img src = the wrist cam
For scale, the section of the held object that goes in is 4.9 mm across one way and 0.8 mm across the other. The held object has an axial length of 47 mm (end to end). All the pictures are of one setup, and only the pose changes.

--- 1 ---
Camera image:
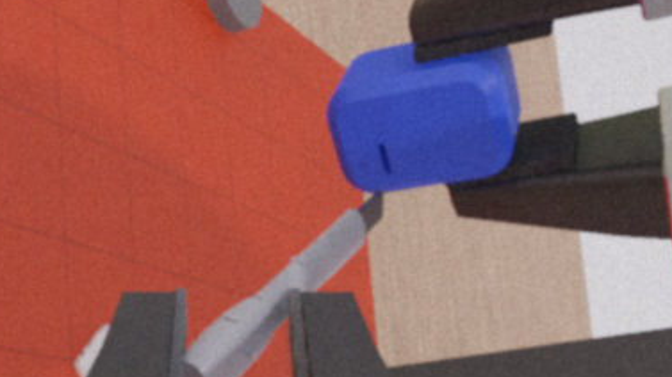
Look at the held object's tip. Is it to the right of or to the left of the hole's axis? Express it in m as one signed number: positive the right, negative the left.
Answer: 0.002
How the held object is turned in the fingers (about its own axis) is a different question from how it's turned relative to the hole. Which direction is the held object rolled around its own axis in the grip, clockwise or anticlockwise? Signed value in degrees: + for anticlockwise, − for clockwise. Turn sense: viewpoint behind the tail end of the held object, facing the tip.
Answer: 4
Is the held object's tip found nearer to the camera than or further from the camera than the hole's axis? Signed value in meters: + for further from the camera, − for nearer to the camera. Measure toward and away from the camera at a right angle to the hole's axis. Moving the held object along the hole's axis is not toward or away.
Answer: 0.003
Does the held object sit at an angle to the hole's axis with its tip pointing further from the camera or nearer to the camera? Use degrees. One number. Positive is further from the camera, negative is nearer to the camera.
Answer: -10

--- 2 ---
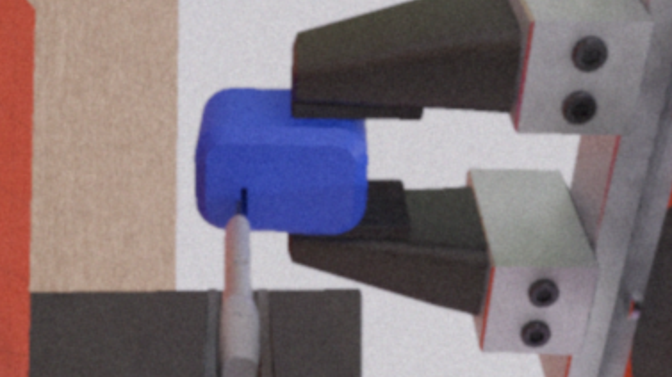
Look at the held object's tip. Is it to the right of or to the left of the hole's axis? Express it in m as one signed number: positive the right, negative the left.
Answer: -0.001
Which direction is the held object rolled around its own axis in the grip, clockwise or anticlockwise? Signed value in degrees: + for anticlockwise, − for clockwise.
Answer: -6
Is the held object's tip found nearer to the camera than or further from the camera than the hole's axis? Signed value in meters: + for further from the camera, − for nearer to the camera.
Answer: 0.002
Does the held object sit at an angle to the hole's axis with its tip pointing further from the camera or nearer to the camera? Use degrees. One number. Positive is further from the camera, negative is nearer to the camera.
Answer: 6

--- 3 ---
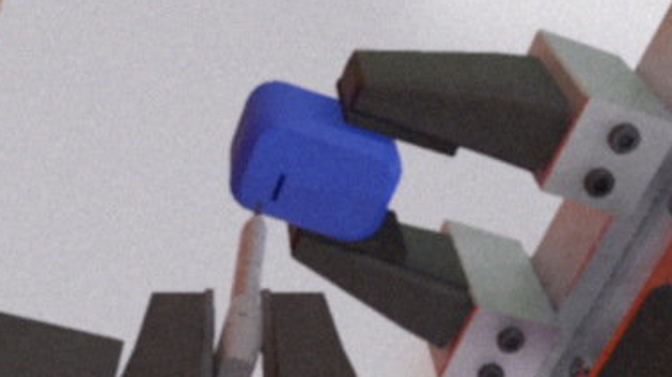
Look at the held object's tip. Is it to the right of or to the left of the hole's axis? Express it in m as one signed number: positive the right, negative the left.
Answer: -0.004
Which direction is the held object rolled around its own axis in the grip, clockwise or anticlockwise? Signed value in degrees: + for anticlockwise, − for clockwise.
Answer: -15
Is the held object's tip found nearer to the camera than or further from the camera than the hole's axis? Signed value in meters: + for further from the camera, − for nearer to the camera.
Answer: -0.001
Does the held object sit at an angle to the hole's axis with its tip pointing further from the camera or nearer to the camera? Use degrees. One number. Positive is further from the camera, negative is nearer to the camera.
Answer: 1

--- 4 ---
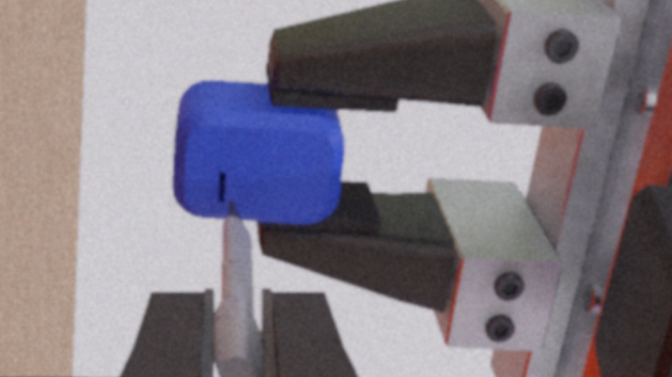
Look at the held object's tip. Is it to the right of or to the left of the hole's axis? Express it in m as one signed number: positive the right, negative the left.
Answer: 0.002
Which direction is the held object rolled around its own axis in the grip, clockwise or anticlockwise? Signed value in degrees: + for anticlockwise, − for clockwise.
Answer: 23
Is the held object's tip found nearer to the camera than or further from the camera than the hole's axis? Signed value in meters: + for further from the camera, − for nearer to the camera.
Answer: 0.003
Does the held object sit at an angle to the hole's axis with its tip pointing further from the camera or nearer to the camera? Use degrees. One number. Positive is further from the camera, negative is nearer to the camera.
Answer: 0
